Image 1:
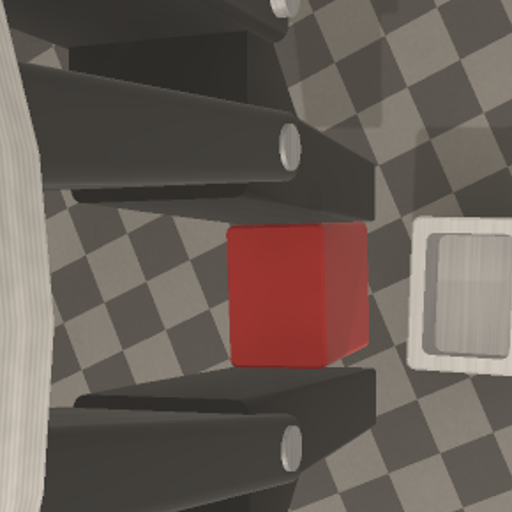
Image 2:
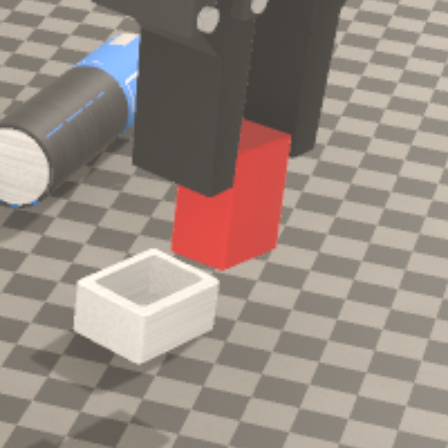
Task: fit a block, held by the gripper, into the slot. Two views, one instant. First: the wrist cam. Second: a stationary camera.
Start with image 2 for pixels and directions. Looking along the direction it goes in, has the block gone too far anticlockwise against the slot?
Yes
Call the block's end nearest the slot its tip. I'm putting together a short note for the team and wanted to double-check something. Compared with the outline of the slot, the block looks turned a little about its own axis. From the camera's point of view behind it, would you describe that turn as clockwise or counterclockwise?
Counterclockwise
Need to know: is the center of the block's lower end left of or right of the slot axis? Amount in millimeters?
14.6 mm right
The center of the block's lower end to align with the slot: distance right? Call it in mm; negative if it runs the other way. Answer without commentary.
-14.6
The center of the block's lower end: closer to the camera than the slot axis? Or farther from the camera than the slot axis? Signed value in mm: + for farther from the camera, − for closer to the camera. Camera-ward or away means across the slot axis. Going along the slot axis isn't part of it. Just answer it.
-12.3
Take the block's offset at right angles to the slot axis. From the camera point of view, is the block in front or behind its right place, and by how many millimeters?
In front, 12.3 mm
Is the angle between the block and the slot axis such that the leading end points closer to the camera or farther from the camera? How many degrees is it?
5.0 degrees closer
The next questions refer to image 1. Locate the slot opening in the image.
(467, 295)
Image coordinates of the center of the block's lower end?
(325, 284)
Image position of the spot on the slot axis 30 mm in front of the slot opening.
(422, 297)
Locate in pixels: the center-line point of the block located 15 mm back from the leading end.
(297, 291)
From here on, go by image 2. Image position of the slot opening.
(149, 280)
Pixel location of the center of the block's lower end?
(223, 250)
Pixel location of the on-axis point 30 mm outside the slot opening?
(163, 151)
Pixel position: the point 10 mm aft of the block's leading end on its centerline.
(229, 204)
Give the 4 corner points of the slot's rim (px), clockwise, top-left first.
(92, 281), (154, 254), (205, 279), (143, 307)
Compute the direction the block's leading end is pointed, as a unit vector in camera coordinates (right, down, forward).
[-0.07, 0.89, 0.44]
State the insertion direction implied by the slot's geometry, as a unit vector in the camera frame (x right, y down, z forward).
[-0.07, 0.85, 0.52]
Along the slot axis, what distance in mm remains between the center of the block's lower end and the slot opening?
15.3 mm
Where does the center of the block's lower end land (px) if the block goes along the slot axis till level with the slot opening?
(214, 316)
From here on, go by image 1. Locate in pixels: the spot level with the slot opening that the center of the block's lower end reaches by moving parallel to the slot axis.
(355, 284)
